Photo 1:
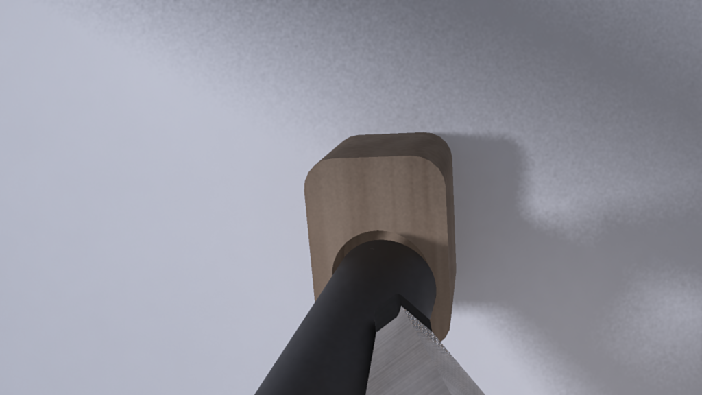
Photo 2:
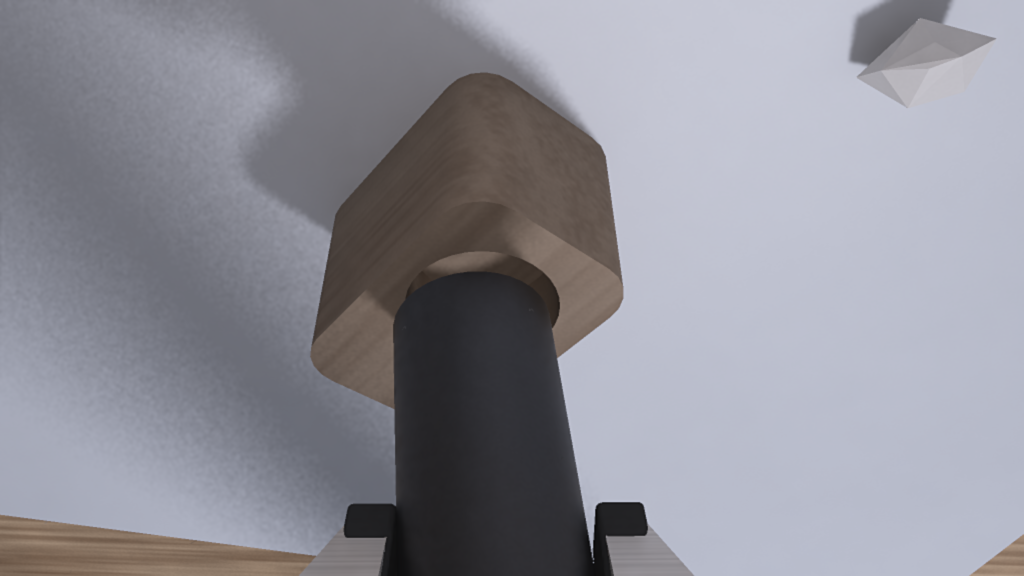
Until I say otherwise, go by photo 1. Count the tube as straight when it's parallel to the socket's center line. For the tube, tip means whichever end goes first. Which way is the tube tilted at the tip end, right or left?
Right
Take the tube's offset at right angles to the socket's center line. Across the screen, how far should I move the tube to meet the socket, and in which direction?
2.3 mm to the left
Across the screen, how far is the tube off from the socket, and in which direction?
2.3 mm to the right
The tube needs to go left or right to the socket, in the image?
Left
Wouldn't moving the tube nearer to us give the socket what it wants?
No
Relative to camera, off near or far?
Near
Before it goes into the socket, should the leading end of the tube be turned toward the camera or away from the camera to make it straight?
away
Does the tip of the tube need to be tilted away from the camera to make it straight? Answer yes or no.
yes
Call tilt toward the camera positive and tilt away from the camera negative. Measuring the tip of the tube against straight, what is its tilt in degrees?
+5°
